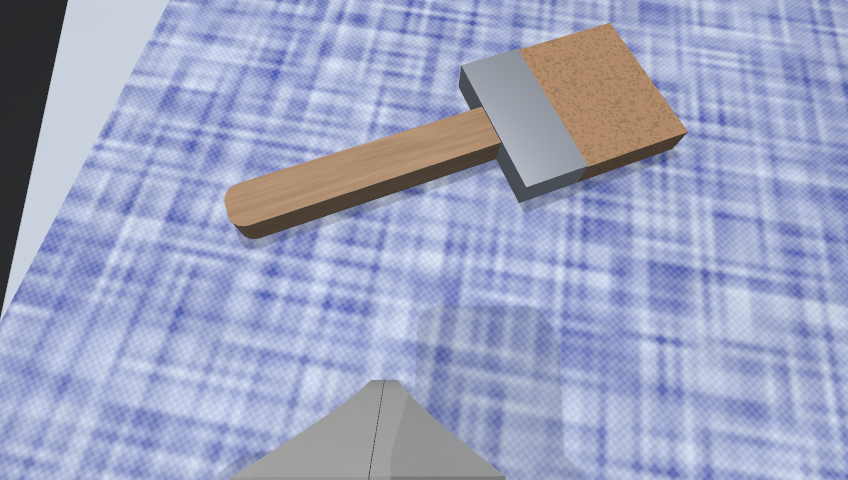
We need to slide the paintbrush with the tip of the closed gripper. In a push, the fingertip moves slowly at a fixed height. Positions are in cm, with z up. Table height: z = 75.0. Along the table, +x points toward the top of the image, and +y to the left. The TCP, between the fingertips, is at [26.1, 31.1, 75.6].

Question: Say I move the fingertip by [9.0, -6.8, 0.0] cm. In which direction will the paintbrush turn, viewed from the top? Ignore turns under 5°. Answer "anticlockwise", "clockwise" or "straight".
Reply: anticlockwise
